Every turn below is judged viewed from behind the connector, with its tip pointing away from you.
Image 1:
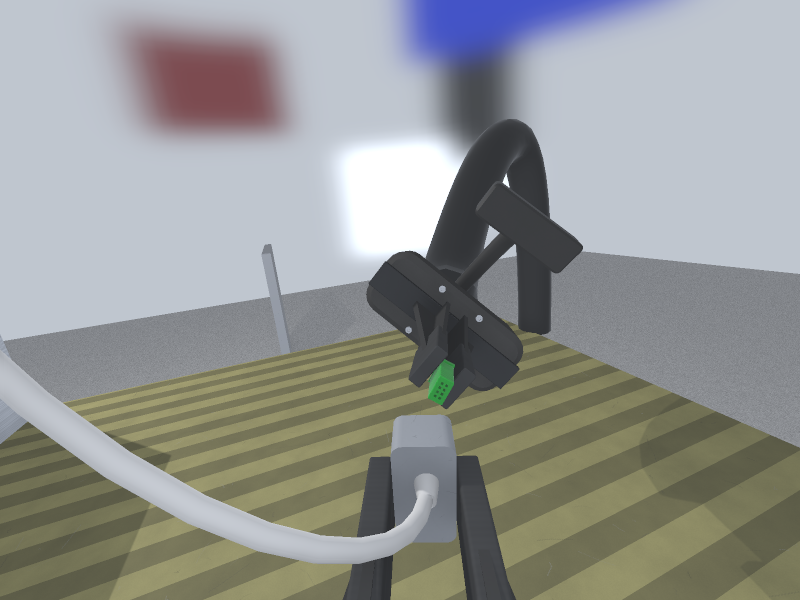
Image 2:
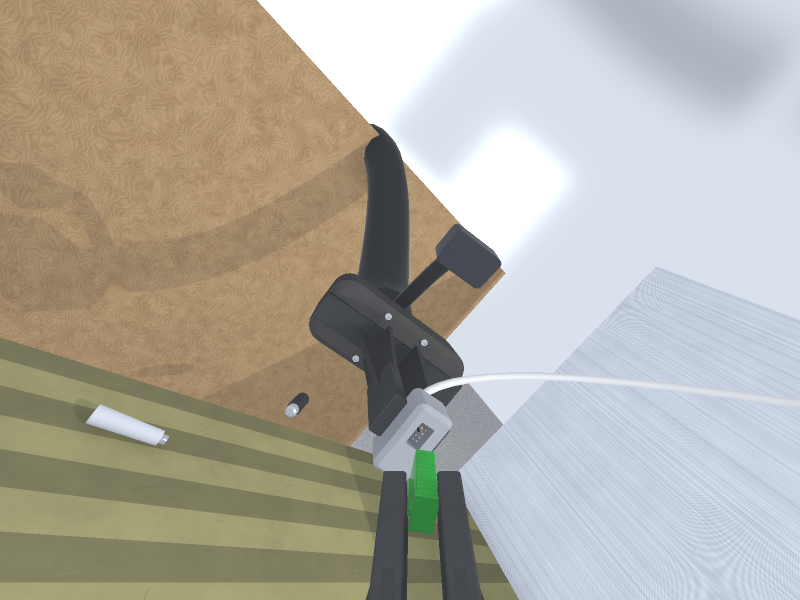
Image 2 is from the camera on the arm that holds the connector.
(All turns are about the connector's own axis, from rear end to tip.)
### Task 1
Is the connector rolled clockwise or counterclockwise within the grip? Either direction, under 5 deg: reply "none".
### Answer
Clockwise

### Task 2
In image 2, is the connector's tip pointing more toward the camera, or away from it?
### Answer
Away

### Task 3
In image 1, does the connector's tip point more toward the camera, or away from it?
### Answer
Toward
